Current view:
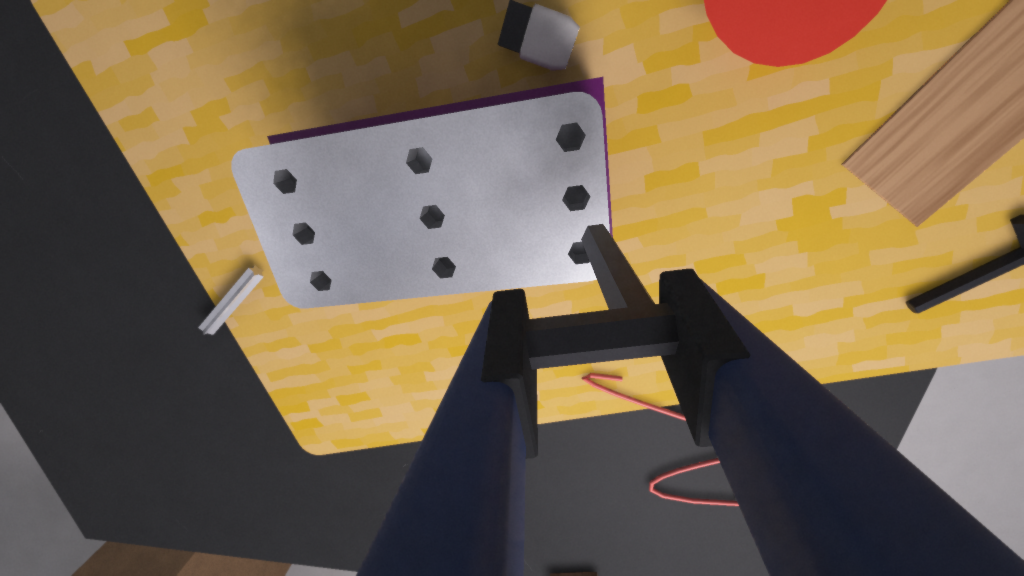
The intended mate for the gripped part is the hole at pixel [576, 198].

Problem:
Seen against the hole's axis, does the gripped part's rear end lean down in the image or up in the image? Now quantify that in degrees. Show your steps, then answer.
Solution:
Leading end at [595, 236]
50 mm back along its center line: [634, 310]
If it were straight, that would be at [614, 313]
The difference has a component of 3.5 px up in the image
At about 4.66 px/mm, that's 3.5 / 4.66 = 0.8 mm
Its rear end leans asin(0.8 / 50) = 1° that way, so its leading end points down in the image
Answer: up, 1°
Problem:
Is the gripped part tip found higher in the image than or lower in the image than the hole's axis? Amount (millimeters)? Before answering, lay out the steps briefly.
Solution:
Leading end at [595, 236], hole at [576, 198]
Gap along the axis ≈ 23.0 mm
Pushed straight in, it lands at [591, 217]
Its miss has a component of 18.6 px down in the image
Scale that way ≈ 2.88 px/mm
Offset = 18.6 / 2.88 = 6.5 mm
Answer: lower, 6.5 mm
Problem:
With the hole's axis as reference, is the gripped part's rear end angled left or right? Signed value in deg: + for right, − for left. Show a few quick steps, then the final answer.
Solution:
Leading end at [595, 236]
50 mm back along its center line: [634, 310]
If it were straight, that would be at [614, 313]
The difference has a component of 19.7 px right
At about 5.32 px/mm, that's 19.7 / 5.32 = 3.7 mm
Its rear end leans asin(3.7 / 50) = 4° that way, so its leading end points left
Answer: 4
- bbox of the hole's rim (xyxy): [562, 185, 589, 211]
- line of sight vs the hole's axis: 12°
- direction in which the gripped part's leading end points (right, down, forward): [0.04, -0.40, 0.91]
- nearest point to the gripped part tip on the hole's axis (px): [578, 215]
